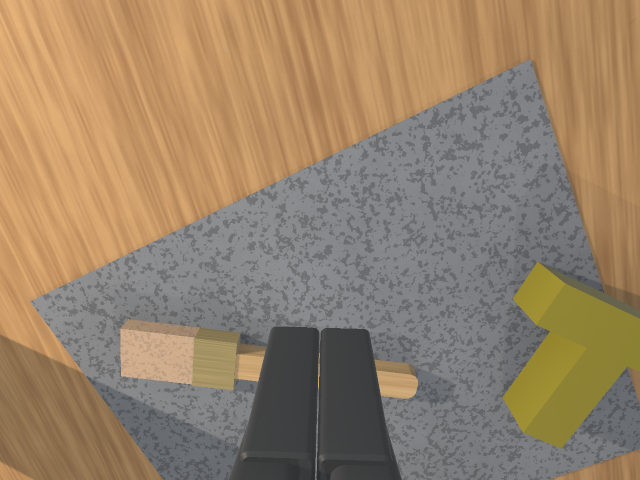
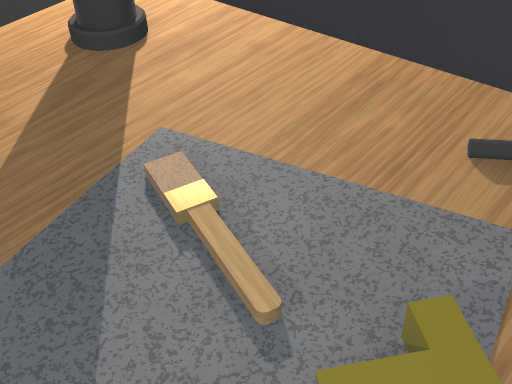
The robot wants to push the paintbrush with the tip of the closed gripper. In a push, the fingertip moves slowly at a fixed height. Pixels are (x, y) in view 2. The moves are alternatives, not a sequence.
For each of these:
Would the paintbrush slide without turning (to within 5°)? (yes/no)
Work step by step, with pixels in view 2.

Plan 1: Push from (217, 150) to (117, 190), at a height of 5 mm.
Center of mass: (202, 217)
Looking along the push, its line passes 69 mm right of the center of mass.
Pushing on the right turns it counterclockwise.
Answer: no

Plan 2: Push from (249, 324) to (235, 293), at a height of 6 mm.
Center of mass: (202, 217)
Looking along the push, its line passes 1 mm left of the center of mass.
That leaves almost no lever to turn it.
Answer: yes

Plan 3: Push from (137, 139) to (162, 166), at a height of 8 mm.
Center of mass: (202, 217)
Looking along the push, its line passes 3 mm left of the center of mass.
That leaves almost no lever to turn it.
Answer: yes

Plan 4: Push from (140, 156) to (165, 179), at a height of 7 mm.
Center of mass: (202, 217)
Looking along the push, its line passes 1 mm left of the center of mass.
That leaves almost no lever to turn it.
Answer: yes

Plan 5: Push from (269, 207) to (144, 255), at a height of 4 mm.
Center of mass: (202, 217)
Looking along the push, its line passes 13 mm left of the center of mass.
Pushing on the left turns it clockwise.
Answer: no

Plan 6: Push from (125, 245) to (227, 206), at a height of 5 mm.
Center of mass: (202, 217)
Looking along the push, its line passes 4 mm left of the center of mass.
The fingertip meets that side 67° from head-on, so it slides along it, and the force ends up left of the center of mass.
That turns it clockwise.
Answer: no
